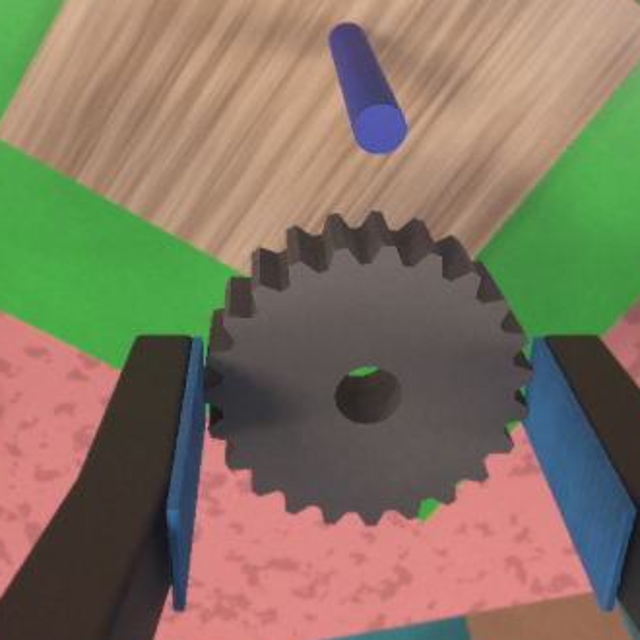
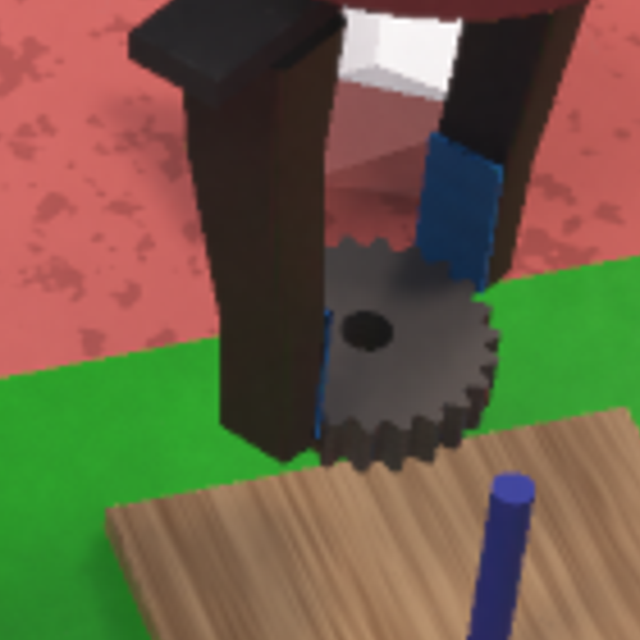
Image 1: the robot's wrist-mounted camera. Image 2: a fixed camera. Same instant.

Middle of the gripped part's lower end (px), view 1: (358, 349)
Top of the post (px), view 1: (380, 129)
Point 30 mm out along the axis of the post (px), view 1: (424, 248)
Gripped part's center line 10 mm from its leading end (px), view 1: (368, 394)
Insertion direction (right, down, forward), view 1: [0.00, -0.38, 0.93]
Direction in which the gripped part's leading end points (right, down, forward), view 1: [-0.02, -0.33, 0.94]
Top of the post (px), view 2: (513, 488)
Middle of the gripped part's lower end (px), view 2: (358, 373)
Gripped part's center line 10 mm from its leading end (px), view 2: (366, 332)
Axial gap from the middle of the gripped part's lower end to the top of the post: 2 mm
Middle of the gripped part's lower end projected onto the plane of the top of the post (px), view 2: (357, 384)
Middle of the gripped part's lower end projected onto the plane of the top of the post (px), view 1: (356, 338)

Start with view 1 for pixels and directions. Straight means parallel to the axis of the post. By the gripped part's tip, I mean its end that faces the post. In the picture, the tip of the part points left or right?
left

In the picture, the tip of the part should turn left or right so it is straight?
right

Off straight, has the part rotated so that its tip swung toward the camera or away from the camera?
Away from the camera

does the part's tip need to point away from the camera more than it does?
no

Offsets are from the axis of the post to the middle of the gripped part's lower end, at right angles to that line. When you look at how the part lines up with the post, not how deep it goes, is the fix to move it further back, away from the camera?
No

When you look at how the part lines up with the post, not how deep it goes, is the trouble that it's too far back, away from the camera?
Yes

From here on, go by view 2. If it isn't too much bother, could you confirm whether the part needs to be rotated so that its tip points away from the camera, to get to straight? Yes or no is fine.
No

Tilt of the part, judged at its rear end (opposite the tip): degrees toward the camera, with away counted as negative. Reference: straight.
3°
